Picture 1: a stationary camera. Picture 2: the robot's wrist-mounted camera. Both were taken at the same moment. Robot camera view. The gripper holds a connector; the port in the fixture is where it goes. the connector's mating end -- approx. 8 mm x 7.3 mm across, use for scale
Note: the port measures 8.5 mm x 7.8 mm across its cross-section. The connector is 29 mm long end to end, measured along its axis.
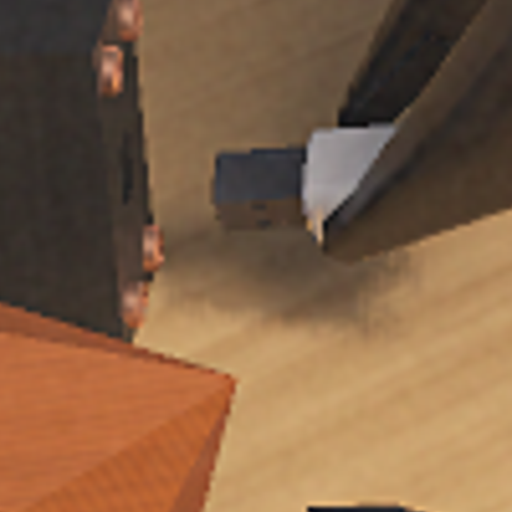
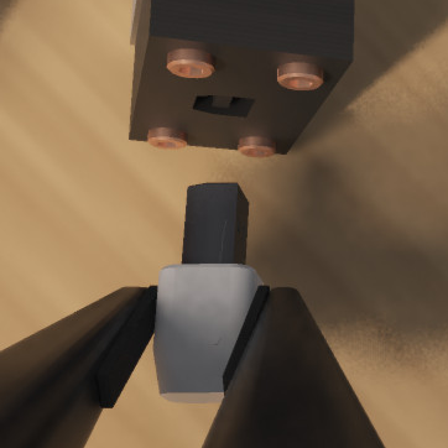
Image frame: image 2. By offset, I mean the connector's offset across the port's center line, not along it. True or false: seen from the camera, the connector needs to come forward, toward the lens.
True

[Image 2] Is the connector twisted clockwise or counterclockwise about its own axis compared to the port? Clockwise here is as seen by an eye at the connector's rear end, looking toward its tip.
counterclockwise

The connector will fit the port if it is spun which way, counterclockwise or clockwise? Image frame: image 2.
clockwise

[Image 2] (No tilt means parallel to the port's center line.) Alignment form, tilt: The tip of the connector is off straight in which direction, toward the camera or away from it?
The tip is off straight by 5.9° away from the camera.

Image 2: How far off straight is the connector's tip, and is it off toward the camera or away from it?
5.9°, away from the camera

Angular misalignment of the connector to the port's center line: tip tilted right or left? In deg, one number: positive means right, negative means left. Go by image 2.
0.9

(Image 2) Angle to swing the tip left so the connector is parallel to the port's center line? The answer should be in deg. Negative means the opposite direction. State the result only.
0.9
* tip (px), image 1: (220, 195)
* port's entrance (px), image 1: (126, 168)
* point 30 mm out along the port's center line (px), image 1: (365, 169)
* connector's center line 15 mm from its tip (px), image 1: (337, 187)
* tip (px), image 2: (218, 191)
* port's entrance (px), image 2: (222, 105)
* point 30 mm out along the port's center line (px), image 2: (212, 318)
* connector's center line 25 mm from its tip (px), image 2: (206, 367)
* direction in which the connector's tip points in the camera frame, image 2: [0.00, -0.95, 0.32]
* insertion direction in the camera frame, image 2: [0.00, -0.98, 0.22]
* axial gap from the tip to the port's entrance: 11.5 mm
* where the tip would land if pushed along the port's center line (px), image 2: (222, 114)
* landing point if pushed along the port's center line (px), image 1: (129, 194)
